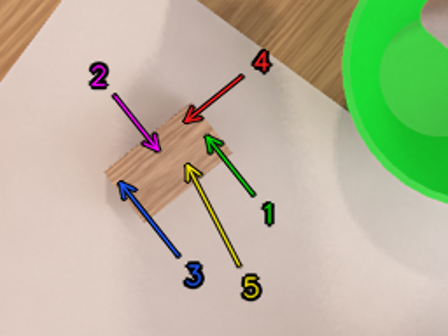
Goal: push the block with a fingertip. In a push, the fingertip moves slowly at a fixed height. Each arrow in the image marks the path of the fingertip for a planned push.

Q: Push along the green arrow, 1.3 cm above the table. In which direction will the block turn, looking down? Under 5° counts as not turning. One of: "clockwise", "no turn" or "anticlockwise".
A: anticlockwise

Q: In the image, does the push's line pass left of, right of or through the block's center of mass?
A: Right of it

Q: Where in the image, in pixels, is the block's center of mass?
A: (167, 161)

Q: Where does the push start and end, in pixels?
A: From (253, 194) to (207, 137)
